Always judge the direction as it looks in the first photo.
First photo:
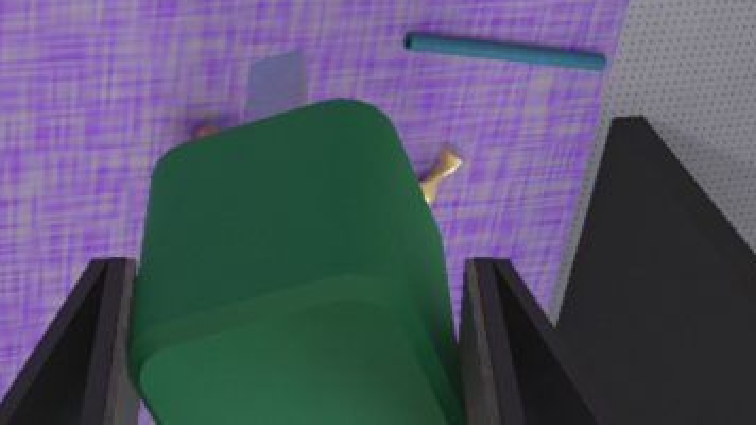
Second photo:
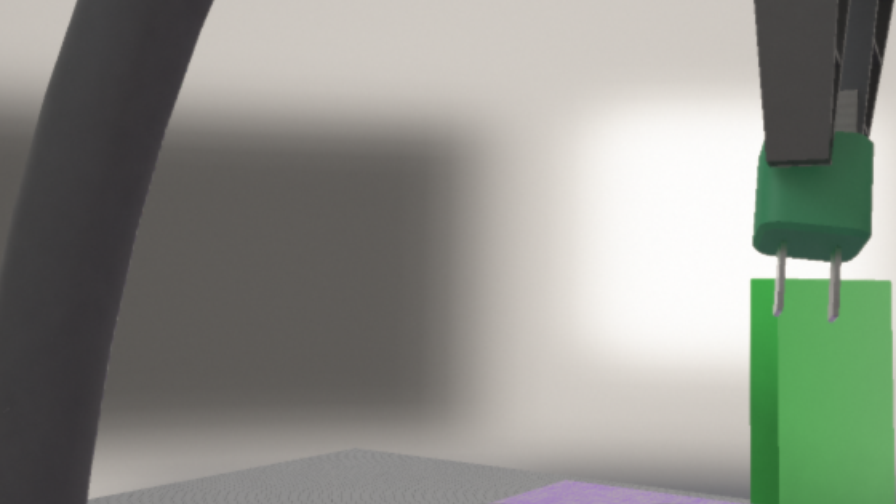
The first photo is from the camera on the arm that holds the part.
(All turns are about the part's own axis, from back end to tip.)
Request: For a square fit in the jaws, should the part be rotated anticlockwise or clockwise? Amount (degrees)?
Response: 21° clockwise

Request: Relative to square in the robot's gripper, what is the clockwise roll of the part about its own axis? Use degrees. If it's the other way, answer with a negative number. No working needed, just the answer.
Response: -21
